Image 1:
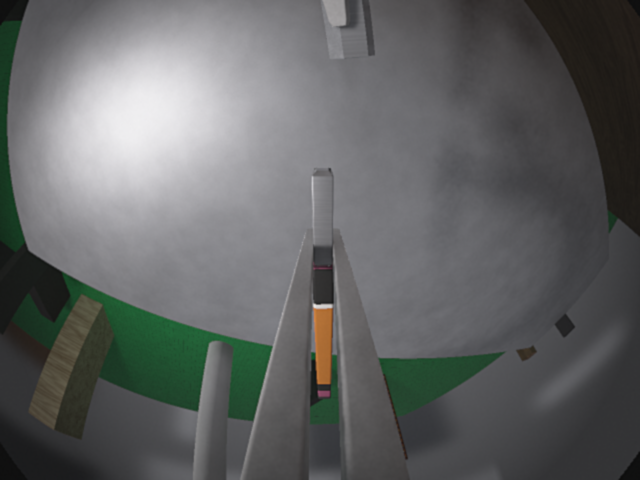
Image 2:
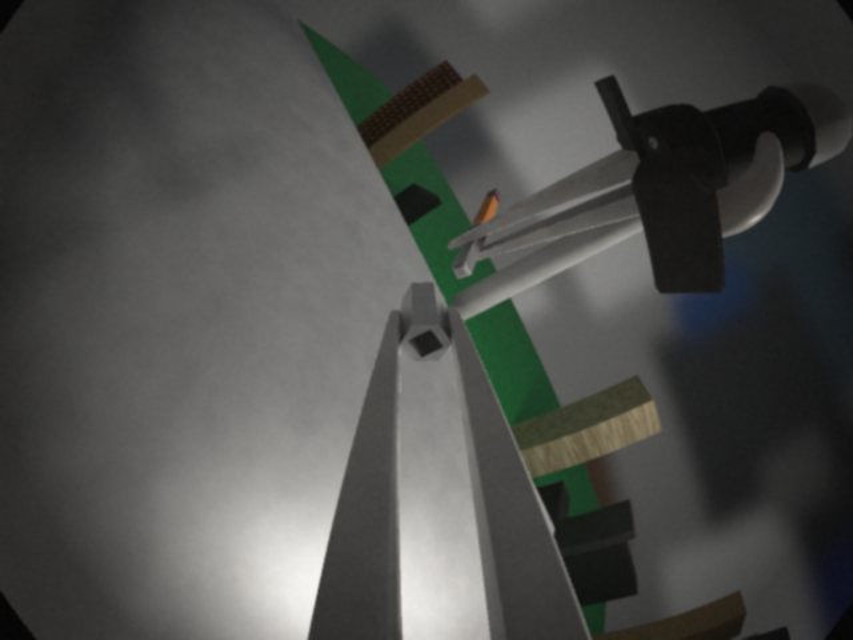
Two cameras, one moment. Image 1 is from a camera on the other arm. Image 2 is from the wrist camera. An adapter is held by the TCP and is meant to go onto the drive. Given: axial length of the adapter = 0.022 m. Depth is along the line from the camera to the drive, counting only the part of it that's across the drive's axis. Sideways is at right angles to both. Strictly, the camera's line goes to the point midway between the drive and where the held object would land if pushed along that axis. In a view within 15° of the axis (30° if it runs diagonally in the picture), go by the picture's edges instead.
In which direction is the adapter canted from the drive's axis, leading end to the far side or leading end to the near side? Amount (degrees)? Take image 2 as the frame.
far side, 9°
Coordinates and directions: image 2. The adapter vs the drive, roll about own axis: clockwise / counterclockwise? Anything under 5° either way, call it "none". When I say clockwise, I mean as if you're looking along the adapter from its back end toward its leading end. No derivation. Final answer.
none
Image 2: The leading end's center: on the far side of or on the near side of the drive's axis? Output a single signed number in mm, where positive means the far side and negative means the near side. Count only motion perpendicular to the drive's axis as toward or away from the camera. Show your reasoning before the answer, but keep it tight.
Image 2: leading end at [423, 298], drive at [460, 271]
Image 1: leading end at [352, 57], drive at [322, 169]
Let g be the gap along the axis, d the offset away from image 2's camera, and s the offset to the right in image 2
s ≈ -7.6 mm
In image 2 it looks 12.0 mm out along the axis: 0.49 g + 0.87 d + 0.05 s = 12.0
In image 1 it looks 33.5 mm out along the axis: 0.98 g + 0.15 d - 0.12 s = 33.5
Solving: g = 34.0 mm, d = -4.9 mm
Answer: -4.9
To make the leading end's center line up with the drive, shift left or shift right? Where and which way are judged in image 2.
right
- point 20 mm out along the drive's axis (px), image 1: [321, 101]
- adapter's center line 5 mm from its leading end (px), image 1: [350, 41]
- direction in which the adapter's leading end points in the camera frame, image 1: [0.14, 0.71, 0.69]
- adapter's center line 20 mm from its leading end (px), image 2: [425, 338]
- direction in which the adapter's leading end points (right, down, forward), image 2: [-0.05, -0.55, 0.84]
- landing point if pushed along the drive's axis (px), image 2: [448, 253]
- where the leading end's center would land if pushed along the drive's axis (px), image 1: [351, 168]
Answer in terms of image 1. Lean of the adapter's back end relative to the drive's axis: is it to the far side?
no
